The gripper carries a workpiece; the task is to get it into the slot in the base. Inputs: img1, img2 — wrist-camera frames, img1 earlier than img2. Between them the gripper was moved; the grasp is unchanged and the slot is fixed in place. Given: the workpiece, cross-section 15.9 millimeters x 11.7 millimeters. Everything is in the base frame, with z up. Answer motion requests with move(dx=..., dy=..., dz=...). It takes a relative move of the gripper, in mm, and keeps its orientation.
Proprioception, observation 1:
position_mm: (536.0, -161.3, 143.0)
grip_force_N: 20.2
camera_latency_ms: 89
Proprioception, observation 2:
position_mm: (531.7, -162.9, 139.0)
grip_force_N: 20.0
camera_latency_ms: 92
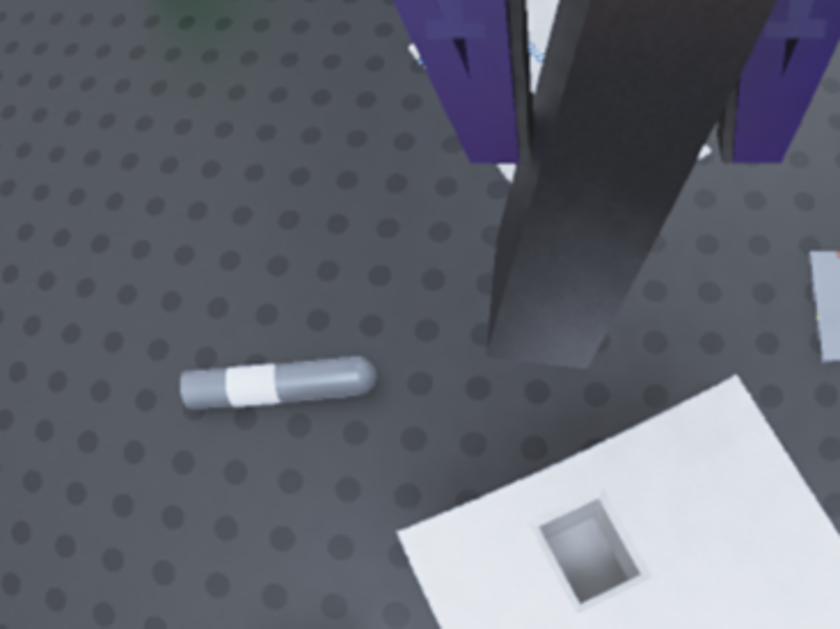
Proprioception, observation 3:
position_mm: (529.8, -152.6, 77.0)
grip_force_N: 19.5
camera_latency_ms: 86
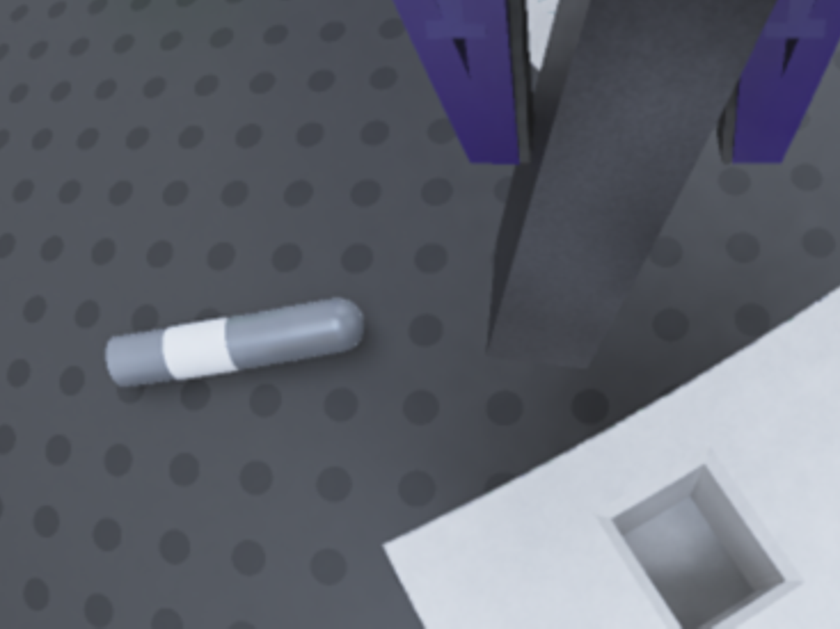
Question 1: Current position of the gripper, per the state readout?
(529.8, -152.6, 77.0)
